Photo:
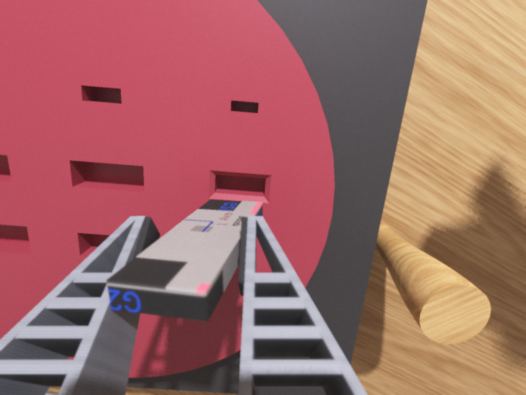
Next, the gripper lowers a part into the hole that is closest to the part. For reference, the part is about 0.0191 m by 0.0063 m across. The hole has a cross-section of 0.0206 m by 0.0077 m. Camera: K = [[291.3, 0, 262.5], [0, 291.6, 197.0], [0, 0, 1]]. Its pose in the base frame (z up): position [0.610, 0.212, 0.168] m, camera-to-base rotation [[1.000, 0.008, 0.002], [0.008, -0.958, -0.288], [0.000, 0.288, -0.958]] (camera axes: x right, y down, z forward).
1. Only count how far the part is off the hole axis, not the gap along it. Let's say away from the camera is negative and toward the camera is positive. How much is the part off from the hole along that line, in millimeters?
-3.9 mm

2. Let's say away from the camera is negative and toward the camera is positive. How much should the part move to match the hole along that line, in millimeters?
+3.9 mm

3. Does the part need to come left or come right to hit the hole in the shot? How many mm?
Left, 1.1 mm

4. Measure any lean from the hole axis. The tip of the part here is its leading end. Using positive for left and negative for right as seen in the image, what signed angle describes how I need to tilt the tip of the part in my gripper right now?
10°

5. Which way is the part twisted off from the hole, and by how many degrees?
Counterclockwise, 5°

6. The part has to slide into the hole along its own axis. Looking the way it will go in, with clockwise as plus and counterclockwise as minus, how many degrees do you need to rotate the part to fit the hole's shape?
+5°

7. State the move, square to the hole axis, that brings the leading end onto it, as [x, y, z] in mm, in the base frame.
[0.0, 4.1, 0.0]

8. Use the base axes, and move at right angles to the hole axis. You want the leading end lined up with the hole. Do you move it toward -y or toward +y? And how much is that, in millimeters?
4.1 mm +y

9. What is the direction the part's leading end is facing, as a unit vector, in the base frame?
[0.18, -0.02, -0.98]
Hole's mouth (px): [239, 186]
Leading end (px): [236, 208]
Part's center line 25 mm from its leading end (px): [212, 236]
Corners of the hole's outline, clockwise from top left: [214, 175], [266, 179], [264, 198], [213, 194]
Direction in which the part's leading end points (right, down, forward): [0.18, -0.27, 0.95]
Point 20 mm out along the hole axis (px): [235, 202]
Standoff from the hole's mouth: 15.0 mm
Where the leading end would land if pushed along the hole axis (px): [239, 196]
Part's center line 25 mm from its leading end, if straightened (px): [228, 238]
